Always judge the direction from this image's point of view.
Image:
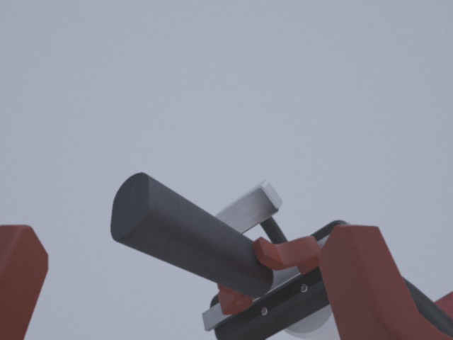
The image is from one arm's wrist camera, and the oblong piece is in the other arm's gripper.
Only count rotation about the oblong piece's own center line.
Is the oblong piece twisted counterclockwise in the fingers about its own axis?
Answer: no
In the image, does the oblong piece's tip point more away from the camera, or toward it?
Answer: toward
